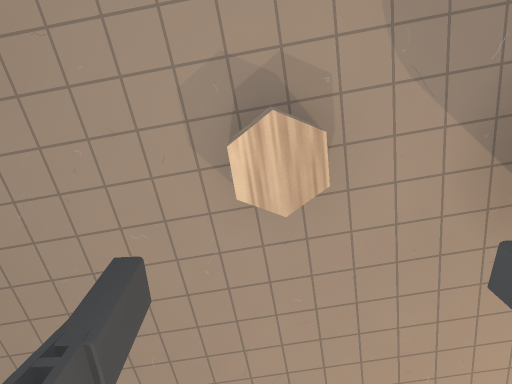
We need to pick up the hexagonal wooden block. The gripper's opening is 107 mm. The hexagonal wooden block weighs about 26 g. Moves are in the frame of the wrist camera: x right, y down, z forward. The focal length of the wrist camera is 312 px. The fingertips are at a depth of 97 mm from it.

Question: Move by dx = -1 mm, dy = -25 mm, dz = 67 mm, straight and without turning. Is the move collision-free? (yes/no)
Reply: yes

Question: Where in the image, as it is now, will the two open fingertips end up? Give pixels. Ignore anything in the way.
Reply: [189, 196] and [393, 187]
